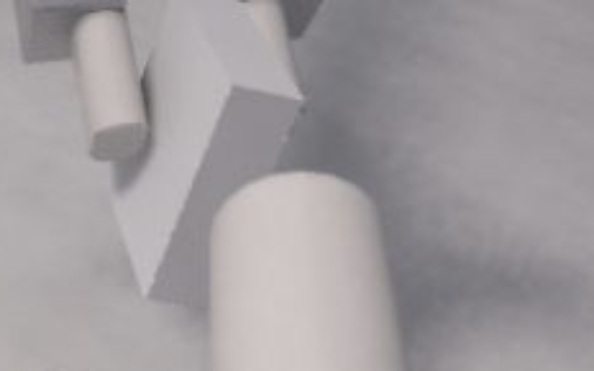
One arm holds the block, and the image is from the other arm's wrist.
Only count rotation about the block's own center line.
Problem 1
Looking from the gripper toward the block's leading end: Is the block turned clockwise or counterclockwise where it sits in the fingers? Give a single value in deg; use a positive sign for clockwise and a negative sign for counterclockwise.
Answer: -18.8
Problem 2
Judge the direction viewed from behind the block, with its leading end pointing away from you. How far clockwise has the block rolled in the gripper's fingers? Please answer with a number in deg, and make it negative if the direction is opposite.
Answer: -18.8
